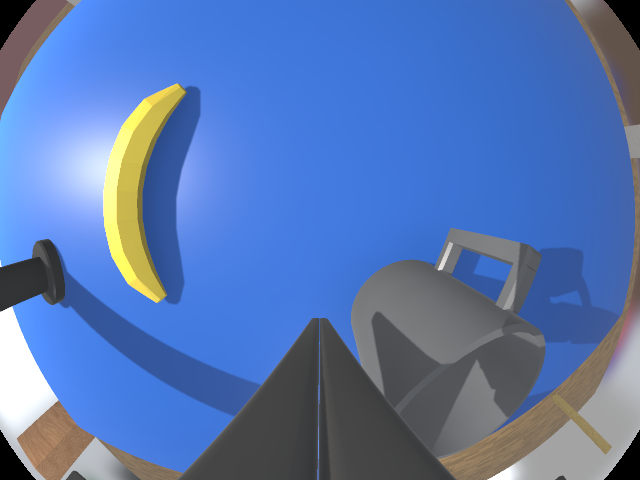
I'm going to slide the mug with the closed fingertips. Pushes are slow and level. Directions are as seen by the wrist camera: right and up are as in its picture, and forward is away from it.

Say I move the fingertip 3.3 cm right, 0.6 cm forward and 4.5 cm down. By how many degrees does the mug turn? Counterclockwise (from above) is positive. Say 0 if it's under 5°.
33
